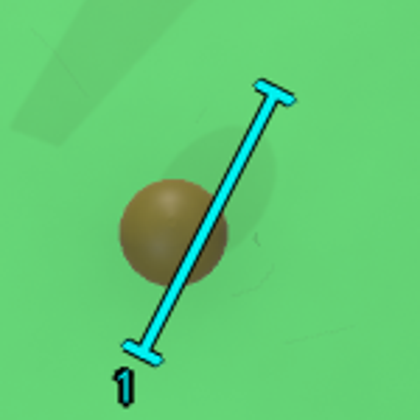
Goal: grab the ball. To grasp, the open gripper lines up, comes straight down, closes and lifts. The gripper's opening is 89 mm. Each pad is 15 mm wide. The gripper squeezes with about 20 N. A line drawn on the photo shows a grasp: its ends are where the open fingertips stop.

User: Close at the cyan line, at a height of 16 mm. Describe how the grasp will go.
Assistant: It's held firmly, and lifts cleanly.
